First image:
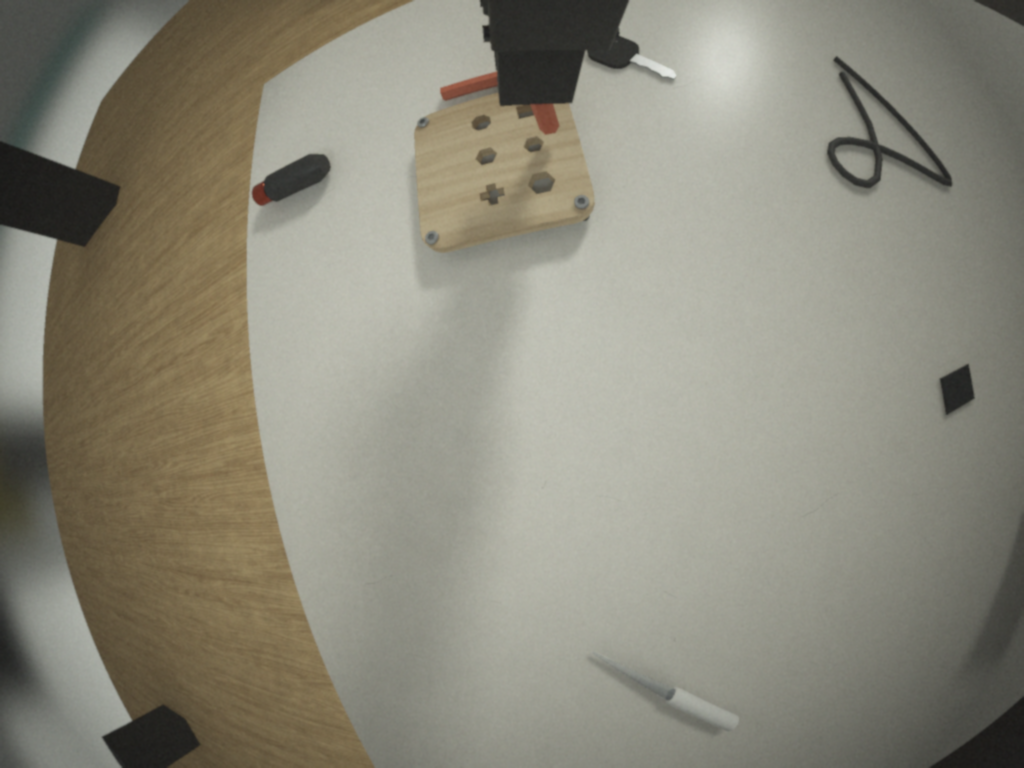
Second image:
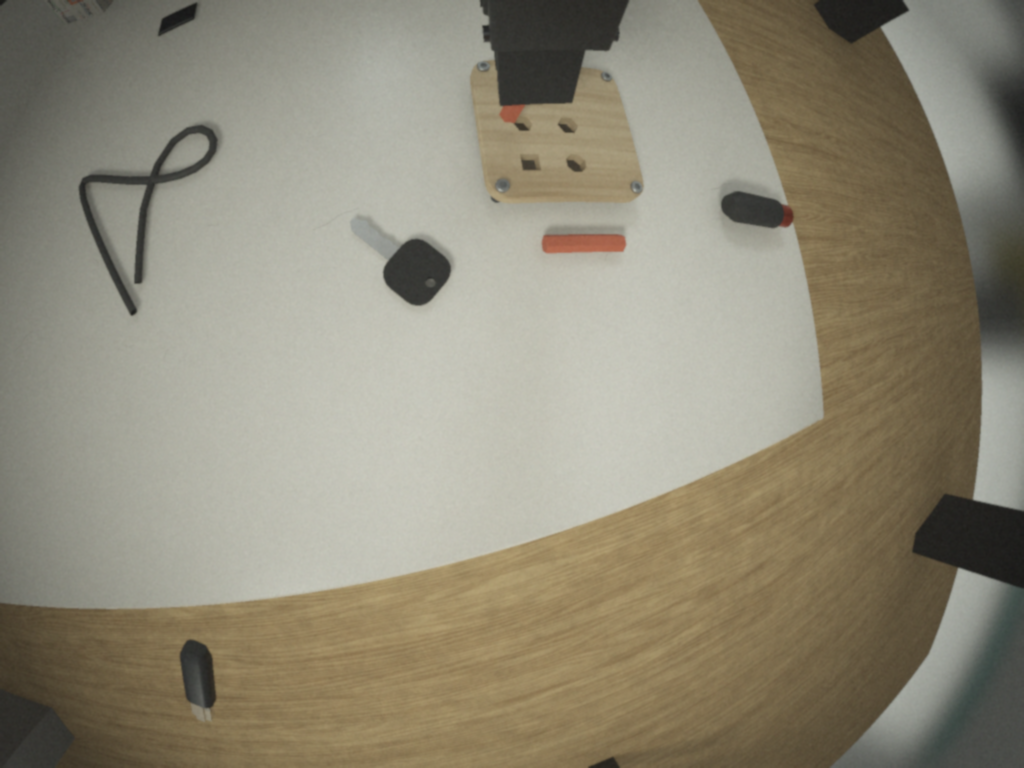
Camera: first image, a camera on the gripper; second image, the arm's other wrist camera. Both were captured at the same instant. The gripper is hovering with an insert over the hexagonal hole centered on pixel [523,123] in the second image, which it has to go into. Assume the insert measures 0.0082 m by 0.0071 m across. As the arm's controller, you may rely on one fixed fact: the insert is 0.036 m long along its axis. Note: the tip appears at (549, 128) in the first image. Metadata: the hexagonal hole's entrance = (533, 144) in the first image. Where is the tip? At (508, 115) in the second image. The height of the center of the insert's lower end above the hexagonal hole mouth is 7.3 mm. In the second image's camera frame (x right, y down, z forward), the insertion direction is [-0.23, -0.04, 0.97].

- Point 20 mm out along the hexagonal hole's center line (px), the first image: (523, 115)
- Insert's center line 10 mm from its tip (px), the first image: (544, 112)
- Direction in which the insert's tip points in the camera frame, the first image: [0.27, 0.09, 0.96]
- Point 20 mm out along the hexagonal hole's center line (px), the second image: (536, 96)
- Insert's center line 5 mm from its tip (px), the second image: (512, 109)
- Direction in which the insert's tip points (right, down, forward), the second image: [-0.27, -0.09, 0.96]
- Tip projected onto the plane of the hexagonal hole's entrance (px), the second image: (504, 125)
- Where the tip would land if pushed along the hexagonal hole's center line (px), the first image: (552, 138)
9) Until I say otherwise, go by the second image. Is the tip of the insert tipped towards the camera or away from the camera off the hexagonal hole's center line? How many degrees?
2 degrees away
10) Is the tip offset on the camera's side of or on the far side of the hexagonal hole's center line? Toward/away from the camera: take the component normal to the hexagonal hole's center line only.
Camera's side
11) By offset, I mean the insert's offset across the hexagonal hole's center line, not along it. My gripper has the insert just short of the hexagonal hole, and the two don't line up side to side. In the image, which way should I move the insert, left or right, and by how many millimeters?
Right, 7 mm
